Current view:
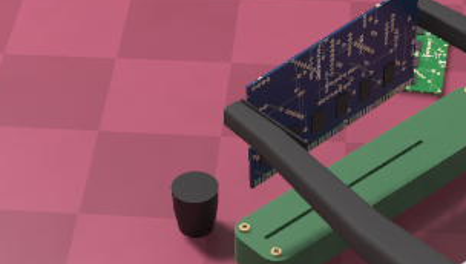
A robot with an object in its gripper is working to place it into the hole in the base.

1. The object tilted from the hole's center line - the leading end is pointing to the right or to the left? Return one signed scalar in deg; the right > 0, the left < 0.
1

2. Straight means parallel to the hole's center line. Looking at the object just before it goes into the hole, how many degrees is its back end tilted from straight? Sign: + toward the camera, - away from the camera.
+4°

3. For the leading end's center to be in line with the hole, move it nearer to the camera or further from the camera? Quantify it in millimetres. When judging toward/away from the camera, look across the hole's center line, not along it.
nearer, 2.9 mm

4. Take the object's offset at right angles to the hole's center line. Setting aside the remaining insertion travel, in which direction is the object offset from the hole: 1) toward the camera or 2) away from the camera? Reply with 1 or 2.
2

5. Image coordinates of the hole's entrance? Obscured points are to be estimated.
(346, 188)

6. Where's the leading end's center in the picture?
(334, 133)

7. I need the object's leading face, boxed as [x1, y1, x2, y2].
[254, 84, 409, 186]

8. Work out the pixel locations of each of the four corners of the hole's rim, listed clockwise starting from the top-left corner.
(267, 234), (417, 141), (420, 144), (270, 237)

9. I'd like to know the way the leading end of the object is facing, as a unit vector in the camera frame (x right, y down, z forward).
[0.07, 0.75, 0.65]

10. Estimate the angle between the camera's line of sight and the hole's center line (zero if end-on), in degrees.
49°

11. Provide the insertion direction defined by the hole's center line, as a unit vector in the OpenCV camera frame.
[0.05, 0.80, 0.60]

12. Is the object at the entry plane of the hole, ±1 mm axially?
no

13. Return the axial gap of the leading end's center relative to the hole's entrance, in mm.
27.4 mm

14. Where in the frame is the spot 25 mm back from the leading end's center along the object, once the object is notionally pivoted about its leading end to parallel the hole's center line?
(335, 86)

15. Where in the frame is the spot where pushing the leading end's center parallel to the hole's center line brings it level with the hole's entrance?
(332, 182)

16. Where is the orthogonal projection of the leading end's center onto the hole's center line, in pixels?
(348, 138)
